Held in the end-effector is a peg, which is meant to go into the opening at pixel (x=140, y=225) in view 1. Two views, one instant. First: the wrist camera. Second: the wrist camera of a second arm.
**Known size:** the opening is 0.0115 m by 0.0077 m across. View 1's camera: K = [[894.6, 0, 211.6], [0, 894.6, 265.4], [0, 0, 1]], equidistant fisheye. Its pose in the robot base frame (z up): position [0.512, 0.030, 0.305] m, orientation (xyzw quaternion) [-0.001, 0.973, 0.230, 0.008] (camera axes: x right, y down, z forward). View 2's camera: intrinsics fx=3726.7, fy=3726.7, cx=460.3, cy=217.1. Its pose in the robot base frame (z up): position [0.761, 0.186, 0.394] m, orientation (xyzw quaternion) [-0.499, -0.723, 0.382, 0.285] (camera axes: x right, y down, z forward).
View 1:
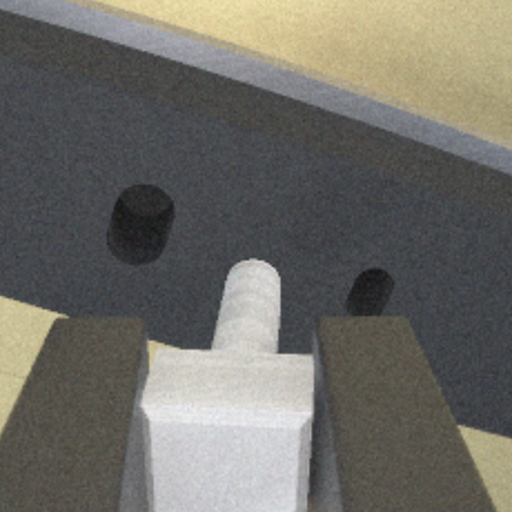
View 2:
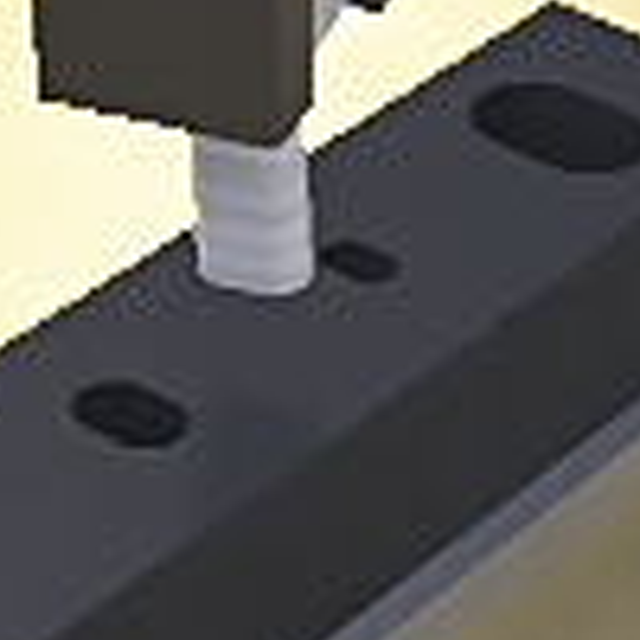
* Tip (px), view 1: (253, 298)
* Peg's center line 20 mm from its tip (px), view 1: (239, 388)
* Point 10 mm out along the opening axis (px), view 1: (132, 260)
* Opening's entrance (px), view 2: (130, 414)
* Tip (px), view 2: (255, 267)
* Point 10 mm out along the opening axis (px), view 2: (128, 319)
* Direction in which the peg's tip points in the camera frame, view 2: [0.03, 0.79, 0.61]
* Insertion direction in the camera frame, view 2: [-0.03, 0.84, 0.55]
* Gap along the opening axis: 8.1 mm
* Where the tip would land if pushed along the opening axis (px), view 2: (255, 342)
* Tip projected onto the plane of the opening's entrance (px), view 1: (251, 268)
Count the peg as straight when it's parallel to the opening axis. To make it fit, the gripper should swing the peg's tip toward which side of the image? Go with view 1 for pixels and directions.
Left
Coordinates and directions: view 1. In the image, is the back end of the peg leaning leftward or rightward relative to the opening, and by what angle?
Leftward, 5°
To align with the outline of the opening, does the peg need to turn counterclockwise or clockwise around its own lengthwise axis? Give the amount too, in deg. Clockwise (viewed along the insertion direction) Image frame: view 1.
19° clockwise
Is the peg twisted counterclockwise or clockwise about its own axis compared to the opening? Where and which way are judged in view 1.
Counterclockwise
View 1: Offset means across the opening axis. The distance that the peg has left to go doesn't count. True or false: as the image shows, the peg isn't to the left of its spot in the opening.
True
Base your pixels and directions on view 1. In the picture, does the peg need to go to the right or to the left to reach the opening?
It needs to go to the left.
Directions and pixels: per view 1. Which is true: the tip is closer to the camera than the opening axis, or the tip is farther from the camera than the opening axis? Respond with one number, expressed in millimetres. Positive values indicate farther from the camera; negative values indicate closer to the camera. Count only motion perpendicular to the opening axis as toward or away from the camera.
+4.8
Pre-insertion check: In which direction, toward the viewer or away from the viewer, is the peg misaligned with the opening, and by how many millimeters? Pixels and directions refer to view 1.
Away from the viewer, 4.8 mm
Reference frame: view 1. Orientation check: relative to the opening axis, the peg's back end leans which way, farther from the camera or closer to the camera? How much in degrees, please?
1° closer
